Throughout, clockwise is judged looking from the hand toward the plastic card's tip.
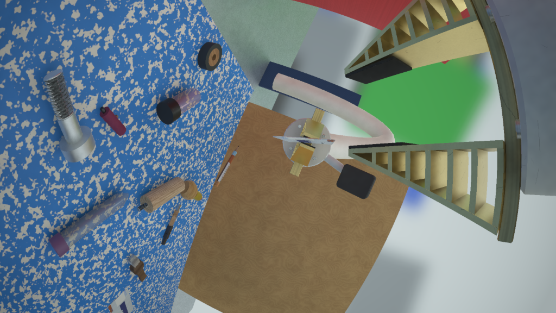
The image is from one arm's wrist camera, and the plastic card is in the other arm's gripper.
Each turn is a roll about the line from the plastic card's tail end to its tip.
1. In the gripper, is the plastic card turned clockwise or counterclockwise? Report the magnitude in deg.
Clockwise, 19 degrees

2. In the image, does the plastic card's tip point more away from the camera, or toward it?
Toward
